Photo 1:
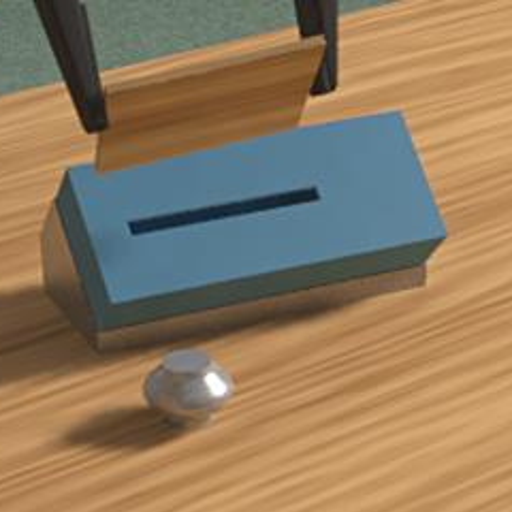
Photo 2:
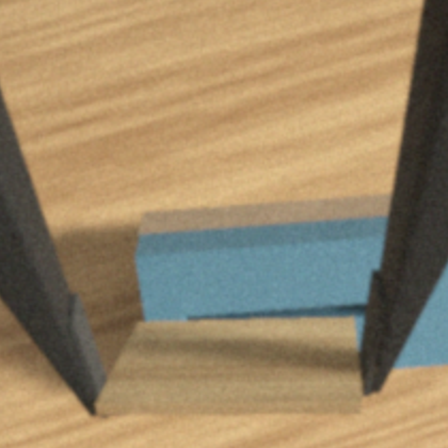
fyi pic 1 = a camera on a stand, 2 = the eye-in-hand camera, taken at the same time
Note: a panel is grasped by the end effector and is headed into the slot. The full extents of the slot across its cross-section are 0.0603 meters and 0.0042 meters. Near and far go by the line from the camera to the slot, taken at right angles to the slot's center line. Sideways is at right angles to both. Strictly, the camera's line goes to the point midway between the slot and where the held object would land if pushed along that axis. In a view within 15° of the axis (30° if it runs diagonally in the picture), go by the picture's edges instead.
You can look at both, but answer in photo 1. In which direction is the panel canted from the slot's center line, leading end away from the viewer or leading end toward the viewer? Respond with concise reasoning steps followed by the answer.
Leading end at (196, 147)
30 mm back along its center line: (209, 93)
If it were straight, that would be at (224, 91)
The difference has a component of 9.0 px toward the viewer
At about 3.2 px/mm, that's 9.0 / 3.2 = 2.8 mm
Its rear end leans asin(2.8 / 30) = 5° that way, so its leading end points away from the viewer
So: Away
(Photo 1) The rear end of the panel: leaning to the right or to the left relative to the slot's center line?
Left
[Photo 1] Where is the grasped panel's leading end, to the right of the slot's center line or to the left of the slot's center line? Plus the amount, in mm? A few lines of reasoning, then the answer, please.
Leading end at (196, 147), slot at (225, 210)
Gap along the axis ≈ 24.7 mm
Pushed straight in, it lands at (176, 189)
Its miss has a component of 53.4 px to the left
Scale that way ≈ 3.44 px/mm
Offset = 53.4 / 3.44 = 15.5 mm
So: Left, 15.5 mm
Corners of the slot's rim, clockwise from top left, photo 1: (127, 222), (314, 187), (319, 199), (131, 235)
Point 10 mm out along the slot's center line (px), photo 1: (234, 194)
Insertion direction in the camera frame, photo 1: [-0.27, 0.30, 0.92]
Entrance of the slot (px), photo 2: (282, 316)
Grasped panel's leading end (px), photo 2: (244, 324)
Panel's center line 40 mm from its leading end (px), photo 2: (229, 397)
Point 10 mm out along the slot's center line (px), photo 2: (286, 330)
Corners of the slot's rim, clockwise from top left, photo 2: (184, 318), (379, 302), (378, 315), (186, 330)
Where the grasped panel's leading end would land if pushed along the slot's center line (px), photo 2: (240, 290)
